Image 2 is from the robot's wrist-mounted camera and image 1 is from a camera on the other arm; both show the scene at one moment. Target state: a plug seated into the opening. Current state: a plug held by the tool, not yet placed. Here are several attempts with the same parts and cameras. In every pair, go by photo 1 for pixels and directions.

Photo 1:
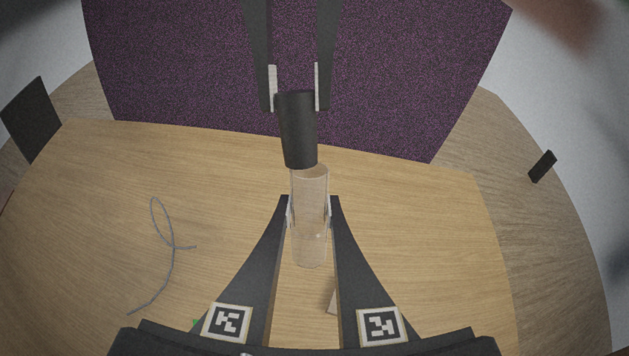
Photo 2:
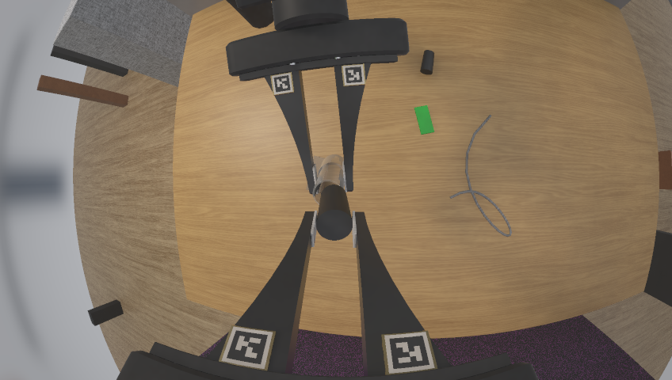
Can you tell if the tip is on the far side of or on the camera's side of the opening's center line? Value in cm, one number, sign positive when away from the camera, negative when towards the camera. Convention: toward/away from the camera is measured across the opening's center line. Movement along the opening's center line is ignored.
0.1

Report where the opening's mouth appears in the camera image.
[309, 168]

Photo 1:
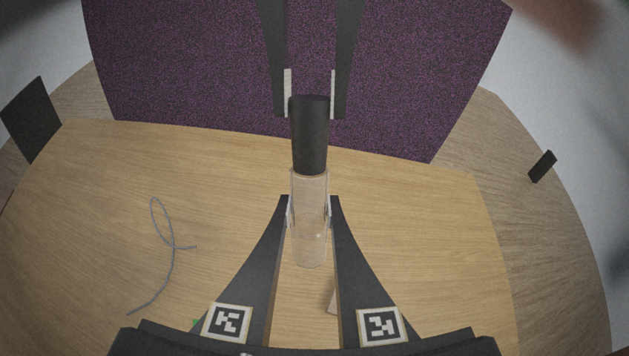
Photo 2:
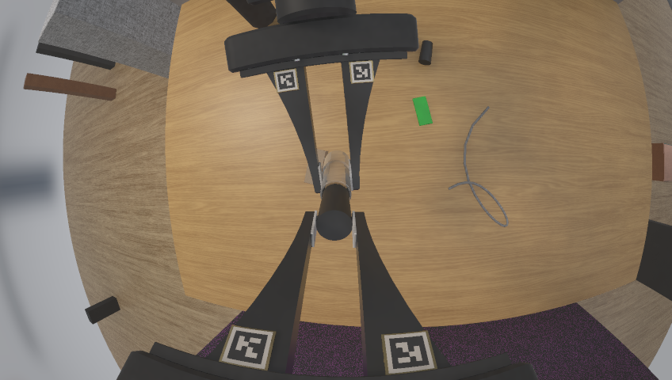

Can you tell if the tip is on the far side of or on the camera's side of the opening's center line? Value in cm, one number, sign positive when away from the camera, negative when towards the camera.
0.0

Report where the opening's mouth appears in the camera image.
[309, 168]

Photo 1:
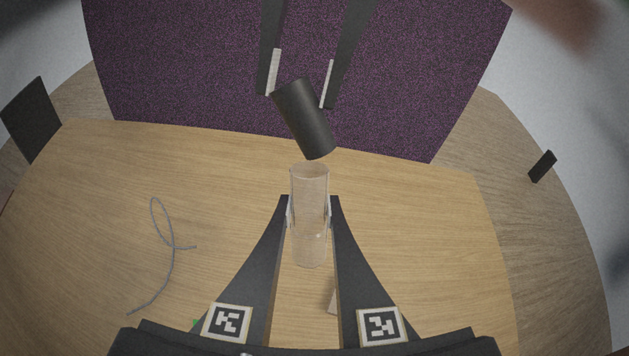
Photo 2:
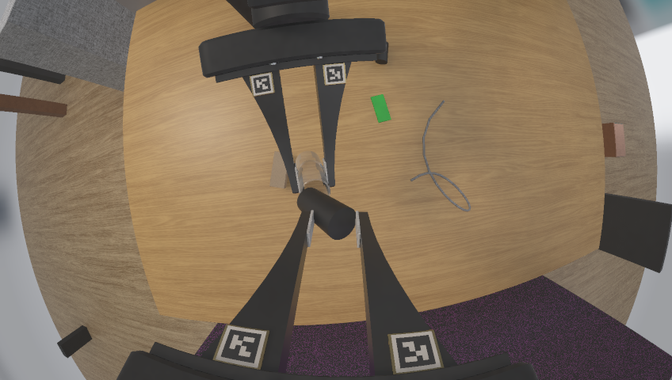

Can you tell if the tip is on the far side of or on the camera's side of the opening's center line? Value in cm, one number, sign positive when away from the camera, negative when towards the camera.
-0.1

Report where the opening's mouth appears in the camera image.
[309, 168]
